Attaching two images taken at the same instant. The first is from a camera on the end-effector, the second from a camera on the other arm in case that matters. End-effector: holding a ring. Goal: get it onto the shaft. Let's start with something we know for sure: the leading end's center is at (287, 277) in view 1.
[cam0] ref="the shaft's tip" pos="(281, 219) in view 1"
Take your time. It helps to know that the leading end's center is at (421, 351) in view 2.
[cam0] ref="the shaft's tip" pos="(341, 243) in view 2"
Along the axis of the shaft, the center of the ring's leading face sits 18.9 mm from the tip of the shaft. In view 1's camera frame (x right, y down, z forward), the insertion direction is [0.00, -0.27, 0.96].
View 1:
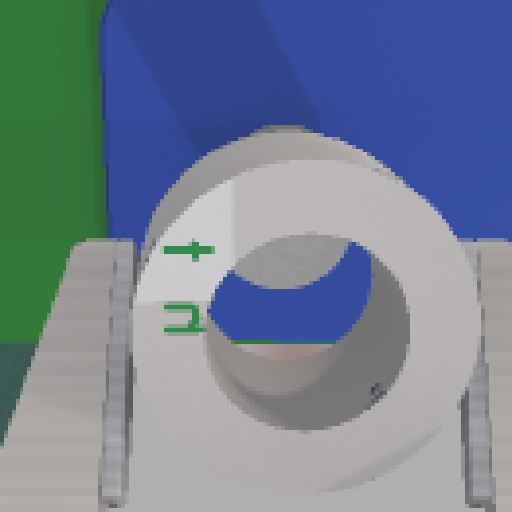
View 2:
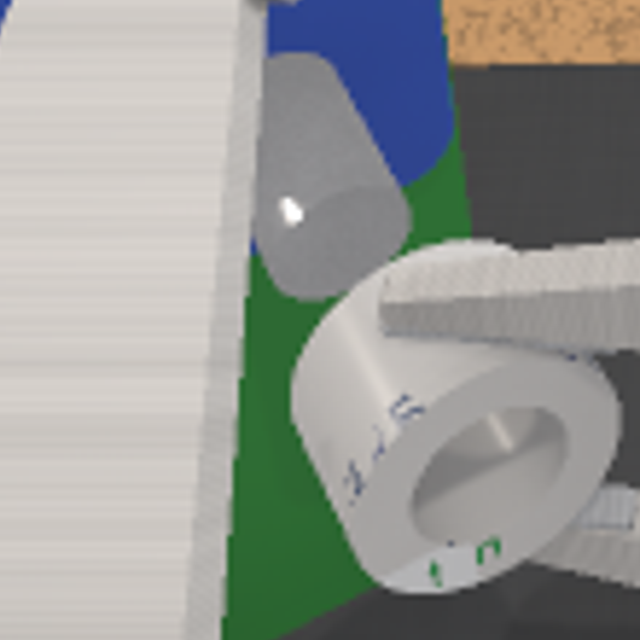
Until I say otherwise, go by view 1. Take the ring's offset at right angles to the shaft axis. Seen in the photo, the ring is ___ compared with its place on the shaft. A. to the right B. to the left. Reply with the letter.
A
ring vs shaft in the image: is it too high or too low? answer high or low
low
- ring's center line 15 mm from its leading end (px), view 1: (303, 320)
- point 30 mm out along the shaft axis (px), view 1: (277, 285)
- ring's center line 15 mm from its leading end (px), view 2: (475, 448)
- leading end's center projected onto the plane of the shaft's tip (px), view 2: (358, 230)
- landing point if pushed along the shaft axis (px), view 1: (288, 237)
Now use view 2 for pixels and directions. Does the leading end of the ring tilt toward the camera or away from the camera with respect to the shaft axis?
away
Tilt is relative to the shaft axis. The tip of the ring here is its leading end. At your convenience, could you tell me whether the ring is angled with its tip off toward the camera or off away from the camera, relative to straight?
Away
